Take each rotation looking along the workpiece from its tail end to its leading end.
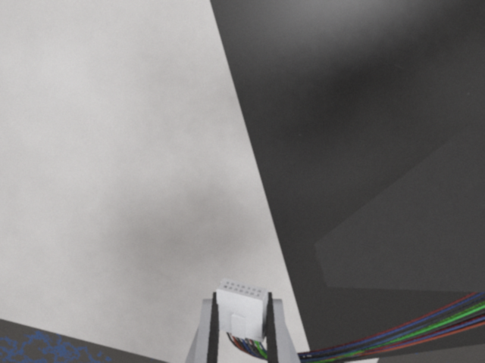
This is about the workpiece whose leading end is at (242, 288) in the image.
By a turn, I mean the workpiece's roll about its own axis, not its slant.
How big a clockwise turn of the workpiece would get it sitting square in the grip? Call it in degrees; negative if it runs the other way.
20
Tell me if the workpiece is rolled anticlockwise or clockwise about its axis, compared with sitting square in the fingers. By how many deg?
anticlockwise, 20°
